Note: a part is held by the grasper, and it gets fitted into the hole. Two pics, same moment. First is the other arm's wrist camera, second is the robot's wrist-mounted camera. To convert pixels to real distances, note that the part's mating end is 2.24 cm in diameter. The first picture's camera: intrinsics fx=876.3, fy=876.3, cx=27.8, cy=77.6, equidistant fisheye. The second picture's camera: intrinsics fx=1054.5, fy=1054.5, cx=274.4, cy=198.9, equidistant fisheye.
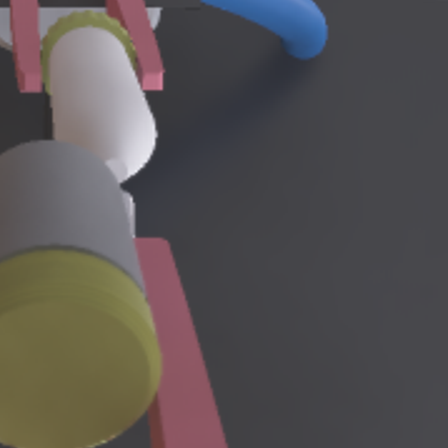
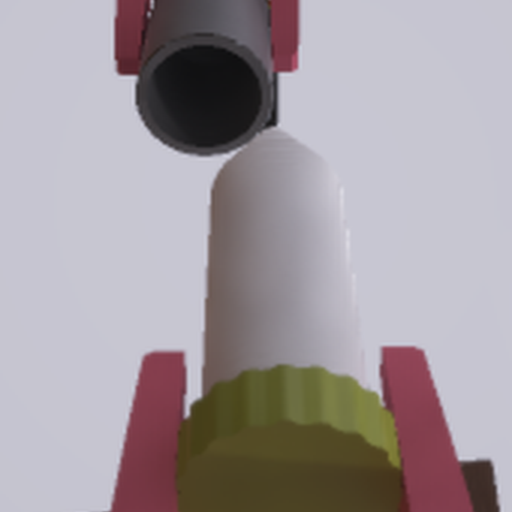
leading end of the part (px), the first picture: (113, 172)
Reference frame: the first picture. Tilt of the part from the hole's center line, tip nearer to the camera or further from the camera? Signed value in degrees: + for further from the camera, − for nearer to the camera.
0
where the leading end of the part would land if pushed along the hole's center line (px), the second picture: (271, 100)
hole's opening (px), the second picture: (204, 97)
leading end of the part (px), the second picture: (273, 140)
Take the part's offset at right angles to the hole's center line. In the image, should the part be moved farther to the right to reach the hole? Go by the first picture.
No
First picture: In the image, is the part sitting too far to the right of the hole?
Yes
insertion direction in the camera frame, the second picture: [-0.02, -0.54, 0.84]
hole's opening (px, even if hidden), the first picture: (47, 211)
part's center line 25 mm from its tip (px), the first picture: (103, 129)
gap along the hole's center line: 16.0 mm
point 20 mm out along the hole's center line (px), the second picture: (200, 148)
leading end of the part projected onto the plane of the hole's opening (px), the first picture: (121, 206)
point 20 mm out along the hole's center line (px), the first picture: (45, 168)
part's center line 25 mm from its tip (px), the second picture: (276, 214)
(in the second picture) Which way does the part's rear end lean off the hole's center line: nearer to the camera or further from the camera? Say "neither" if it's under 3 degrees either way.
neither
